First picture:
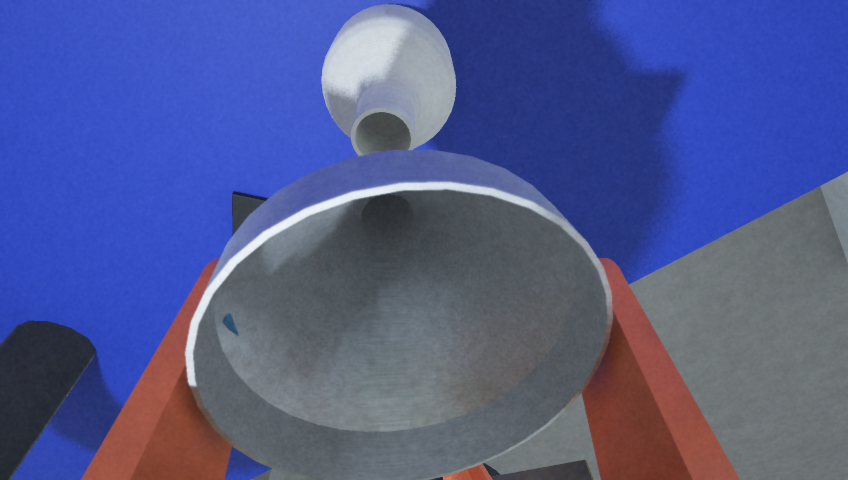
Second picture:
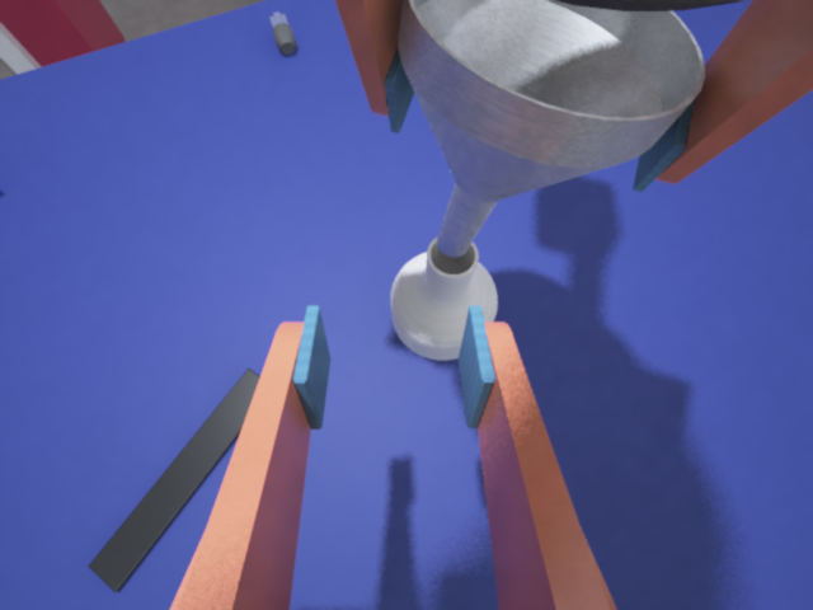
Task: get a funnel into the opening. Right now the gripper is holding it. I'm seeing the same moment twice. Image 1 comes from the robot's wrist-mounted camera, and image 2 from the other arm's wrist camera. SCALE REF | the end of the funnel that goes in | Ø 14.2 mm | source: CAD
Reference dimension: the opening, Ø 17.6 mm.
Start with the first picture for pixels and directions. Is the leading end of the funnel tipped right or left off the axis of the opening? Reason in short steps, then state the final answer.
Leading end at (379, 169)
50 mm back along its center line: (396, 268)
If it were straight, that would be at (362, 295)
The difference has a component of 29.3 px right
At about 5.06 px/mm, that's 29.3 / 5.06 = 5.8 mm
Its back end leans asin(5.8 / 50) = 7° that way, so its leading end points left
Final answer: left
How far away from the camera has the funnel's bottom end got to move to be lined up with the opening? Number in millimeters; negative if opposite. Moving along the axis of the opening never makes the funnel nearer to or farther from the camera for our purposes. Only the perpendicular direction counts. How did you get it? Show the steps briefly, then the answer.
The first picture: leading end at (379, 169), opening at (383, 138)
The second picture: leading end at (452, 244), opening at (452, 254)
Let g be the gap along the axis, d the offset away from the first picture's camera, and s the offset to the right in the first picture
s ≈ 0.0 mm
In the first picture it looks 8.9 mm out along the axis: 0.44 g + 0.9 d = 8.9
In the second picture it looks 3.7 mm out along the axis: 0.5 g - 0.84 d - 0.22 s = 3.7
Solving: g = 13.2 mm, d = 3.4 mm
Final answer: -3.4
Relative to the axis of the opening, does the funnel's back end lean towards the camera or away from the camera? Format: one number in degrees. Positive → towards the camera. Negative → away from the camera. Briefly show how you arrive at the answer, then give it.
Leading end at (379, 169)
50 mm back along its center line: (396, 268)
If it were straight, that would be at (362, 295)
The difference has a component of 26.7 px towards the camera
At about 3.54 px/mm, that's 26.7 / 3.54 = 7.5 mm
Its back end leans asin(7.5 / 50) = 9° that way, so its leading end points away from the camera
Final answer: +9
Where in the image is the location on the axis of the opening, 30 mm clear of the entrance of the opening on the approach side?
(376, 191)
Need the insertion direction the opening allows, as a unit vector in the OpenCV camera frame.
[-0.02, -0.64, 0.77]
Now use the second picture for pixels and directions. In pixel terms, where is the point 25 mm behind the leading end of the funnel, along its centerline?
(474, 195)
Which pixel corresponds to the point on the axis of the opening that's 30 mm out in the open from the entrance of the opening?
(462, 208)
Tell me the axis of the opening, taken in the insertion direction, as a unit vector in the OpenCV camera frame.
[0.01, 0.38, 0.92]
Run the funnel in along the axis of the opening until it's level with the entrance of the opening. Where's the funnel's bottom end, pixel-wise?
(449, 261)
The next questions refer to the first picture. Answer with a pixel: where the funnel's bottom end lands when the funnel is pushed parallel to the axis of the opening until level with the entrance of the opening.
(381, 148)
